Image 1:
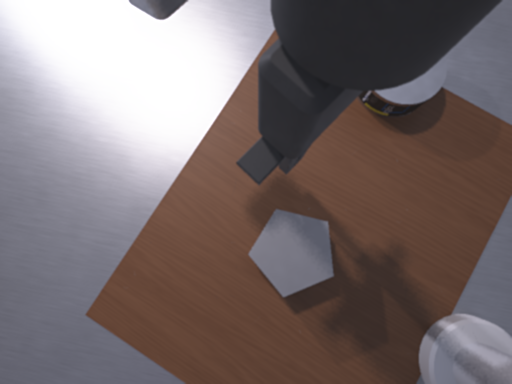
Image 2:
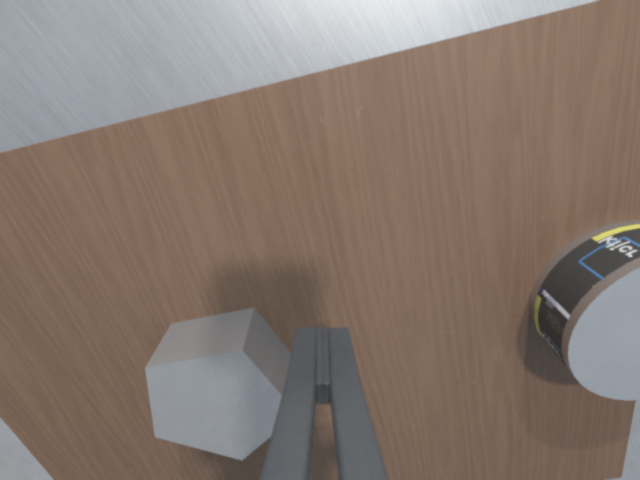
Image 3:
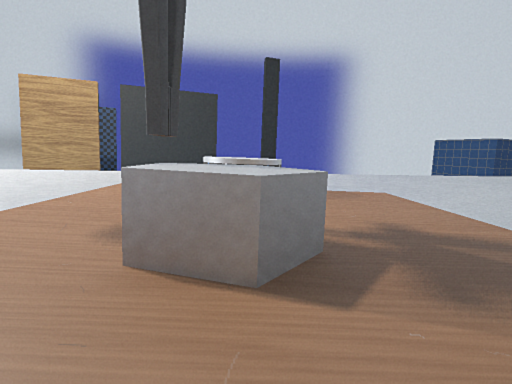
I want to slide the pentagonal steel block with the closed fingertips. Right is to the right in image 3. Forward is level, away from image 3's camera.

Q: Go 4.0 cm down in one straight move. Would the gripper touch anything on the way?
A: No
